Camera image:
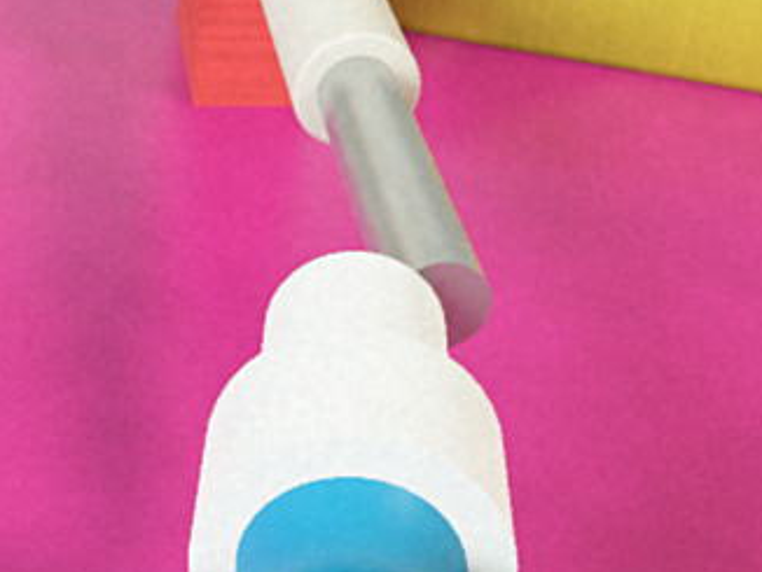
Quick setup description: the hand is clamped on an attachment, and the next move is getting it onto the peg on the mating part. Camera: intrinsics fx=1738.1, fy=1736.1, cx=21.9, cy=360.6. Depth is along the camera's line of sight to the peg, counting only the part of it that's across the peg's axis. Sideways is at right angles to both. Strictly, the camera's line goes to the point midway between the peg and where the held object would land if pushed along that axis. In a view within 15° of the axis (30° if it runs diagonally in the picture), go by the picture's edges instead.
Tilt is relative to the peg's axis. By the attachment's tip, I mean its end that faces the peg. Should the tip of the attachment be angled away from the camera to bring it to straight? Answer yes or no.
no

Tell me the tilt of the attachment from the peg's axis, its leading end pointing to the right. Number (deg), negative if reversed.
8

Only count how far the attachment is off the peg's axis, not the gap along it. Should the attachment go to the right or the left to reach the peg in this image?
The right

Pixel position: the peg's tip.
[440, 306]

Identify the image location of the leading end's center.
[354, 330]

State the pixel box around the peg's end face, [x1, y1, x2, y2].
[388, 262, 492, 349]

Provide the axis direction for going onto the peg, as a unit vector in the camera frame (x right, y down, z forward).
[0.00, -0.55, 0.84]

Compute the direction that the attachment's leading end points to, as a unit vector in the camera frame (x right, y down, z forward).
[0.17, -0.49, 0.85]

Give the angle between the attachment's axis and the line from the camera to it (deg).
28°

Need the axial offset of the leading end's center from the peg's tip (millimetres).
2 mm

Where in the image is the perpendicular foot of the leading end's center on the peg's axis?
[443, 315]

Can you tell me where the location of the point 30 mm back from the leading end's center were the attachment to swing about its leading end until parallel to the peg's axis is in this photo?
[411, 519]

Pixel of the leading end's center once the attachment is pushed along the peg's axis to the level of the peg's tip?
[351, 321]
